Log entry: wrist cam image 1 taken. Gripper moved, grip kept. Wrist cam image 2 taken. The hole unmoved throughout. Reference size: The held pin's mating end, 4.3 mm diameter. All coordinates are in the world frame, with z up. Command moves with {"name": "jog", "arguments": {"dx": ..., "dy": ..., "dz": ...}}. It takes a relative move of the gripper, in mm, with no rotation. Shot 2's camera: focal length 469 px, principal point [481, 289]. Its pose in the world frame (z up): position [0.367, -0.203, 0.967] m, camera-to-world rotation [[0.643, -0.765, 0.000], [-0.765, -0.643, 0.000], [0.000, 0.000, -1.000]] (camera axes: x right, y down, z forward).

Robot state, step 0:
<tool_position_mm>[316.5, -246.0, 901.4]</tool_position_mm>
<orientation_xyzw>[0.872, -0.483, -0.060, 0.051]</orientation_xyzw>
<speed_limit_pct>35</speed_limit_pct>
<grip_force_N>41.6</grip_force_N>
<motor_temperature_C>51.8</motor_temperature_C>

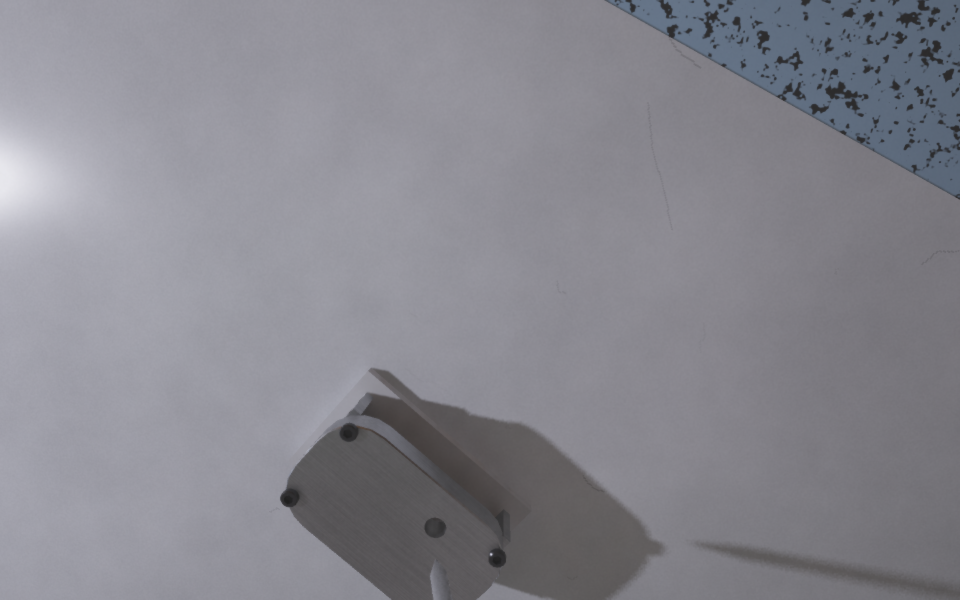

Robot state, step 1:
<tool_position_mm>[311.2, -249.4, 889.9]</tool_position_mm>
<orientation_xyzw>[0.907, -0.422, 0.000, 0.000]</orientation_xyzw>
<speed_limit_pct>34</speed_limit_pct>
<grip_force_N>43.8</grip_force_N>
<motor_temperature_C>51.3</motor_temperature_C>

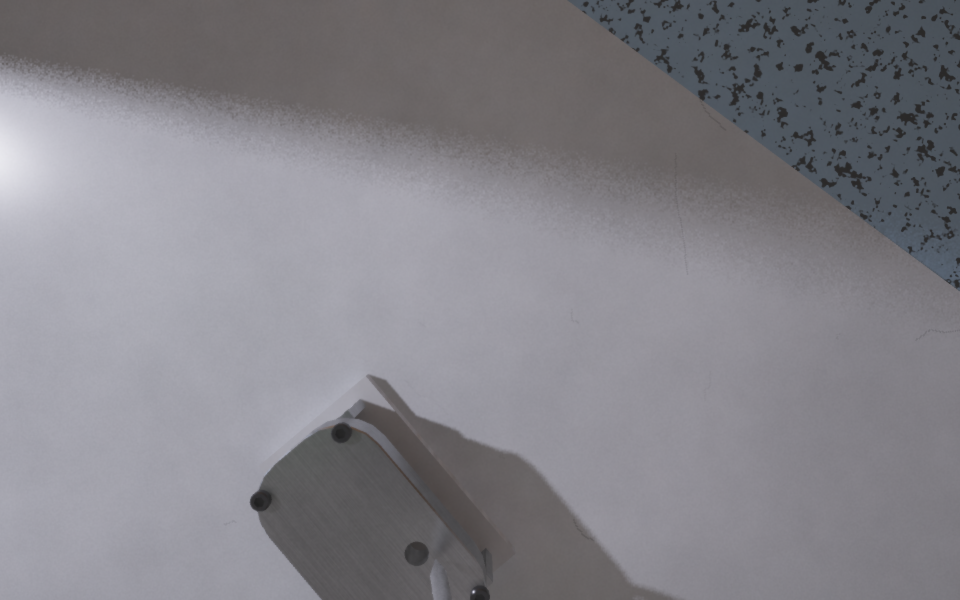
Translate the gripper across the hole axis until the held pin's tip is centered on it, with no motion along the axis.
{"name": "jog", "arguments": {"dx": -2.7, "dy": 4.7, "dz": 0.0}}

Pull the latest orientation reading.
[0.907, -0.422, 0.000, 0.000]

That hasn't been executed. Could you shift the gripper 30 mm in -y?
{"name": "jog", "arguments": {"dx": 0.0, "dy": -30.0, "dz": 0.0}}

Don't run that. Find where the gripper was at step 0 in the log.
[316.5, -246.0, 901.4]
